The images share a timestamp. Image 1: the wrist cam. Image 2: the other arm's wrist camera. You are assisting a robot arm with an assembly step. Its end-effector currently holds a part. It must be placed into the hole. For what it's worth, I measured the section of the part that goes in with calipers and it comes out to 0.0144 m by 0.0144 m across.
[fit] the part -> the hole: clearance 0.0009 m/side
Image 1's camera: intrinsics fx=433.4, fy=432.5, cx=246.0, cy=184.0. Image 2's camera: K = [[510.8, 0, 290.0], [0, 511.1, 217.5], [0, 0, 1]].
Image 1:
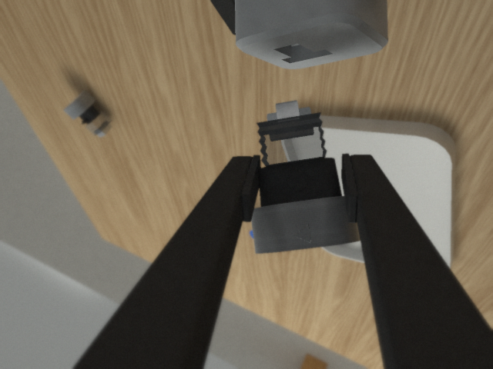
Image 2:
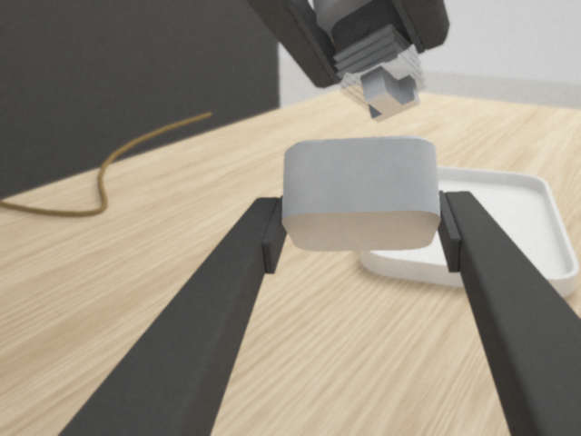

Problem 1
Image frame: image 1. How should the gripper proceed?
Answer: Swing the part's tail end 7° left and 5° to the far side, pivoting on its tip. Turn it 28° counterclockwise, as seen from its tail end. Move the part 3.8 mm right. Then push it straight in.
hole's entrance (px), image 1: (298, 52)
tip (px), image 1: (287, 107)
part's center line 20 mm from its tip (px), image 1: (296, 169)
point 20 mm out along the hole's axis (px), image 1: (299, 115)
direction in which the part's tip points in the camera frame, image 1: [-0.13, -0.99, 0.11]
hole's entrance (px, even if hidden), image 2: (376, 163)
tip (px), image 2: (387, 105)
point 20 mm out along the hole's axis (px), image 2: (375, 101)
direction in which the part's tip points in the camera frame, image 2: [0.12, 0.94, -0.32]
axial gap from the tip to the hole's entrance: 17.4 mm
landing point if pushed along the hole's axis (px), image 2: (389, 160)
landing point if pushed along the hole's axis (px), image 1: (286, 53)
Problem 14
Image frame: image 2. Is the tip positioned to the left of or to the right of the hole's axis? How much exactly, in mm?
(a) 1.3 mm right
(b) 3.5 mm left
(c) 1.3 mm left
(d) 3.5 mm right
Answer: d
